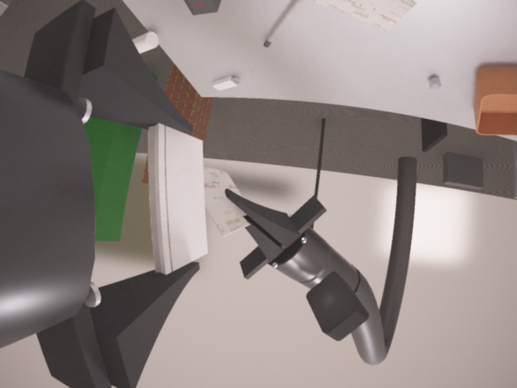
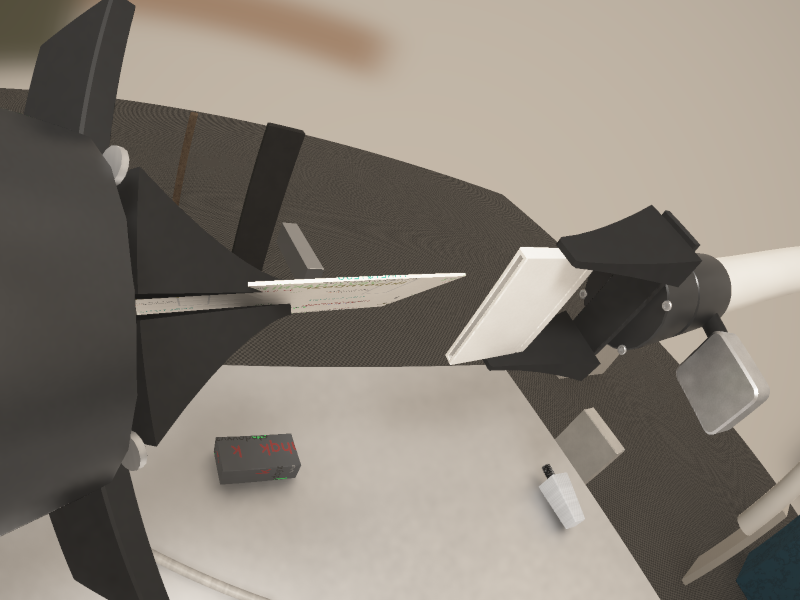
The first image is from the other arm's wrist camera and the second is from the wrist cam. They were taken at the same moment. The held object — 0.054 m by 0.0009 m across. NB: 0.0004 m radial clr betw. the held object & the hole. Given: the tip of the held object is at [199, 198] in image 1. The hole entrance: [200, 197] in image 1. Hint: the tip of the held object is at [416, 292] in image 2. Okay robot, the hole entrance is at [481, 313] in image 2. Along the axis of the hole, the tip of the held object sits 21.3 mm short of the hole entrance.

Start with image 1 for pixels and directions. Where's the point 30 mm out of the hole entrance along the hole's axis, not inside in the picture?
[221, 196]
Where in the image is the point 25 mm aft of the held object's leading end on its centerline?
[215, 197]
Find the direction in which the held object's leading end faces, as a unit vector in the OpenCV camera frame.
[-0.23, 0.01, -0.97]
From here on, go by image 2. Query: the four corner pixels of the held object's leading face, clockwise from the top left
[383, 303], [462, 273], [463, 276], [383, 305]
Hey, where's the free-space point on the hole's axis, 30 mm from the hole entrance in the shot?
[405, 320]
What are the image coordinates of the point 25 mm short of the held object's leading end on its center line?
[345, 296]
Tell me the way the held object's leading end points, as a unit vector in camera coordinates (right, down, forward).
[0.88, -0.06, 0.48]
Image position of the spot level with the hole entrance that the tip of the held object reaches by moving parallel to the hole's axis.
[468, 289]
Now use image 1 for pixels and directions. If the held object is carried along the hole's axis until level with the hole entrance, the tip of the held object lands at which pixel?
[182, 199]
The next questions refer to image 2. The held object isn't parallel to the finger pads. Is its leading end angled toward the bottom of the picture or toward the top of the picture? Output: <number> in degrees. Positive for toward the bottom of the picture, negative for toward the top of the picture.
0
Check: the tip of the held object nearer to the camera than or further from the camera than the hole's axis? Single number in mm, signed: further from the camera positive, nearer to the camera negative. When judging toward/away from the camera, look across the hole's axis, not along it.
6.1
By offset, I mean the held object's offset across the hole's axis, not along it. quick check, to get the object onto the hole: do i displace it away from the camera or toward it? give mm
toward the camera, 6.1 mm
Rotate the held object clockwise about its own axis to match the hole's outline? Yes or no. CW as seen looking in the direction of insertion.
no
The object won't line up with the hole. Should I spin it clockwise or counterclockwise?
Spin it 31° counterclockwise.
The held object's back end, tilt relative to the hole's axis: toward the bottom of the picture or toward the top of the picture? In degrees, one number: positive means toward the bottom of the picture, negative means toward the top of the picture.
0
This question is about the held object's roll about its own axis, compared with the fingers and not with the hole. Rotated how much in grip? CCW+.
+9°
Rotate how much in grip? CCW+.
-9°
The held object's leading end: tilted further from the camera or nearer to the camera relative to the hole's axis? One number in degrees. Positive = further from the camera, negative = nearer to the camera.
0
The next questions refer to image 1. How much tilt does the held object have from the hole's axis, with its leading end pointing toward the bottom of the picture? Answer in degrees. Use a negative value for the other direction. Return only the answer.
0
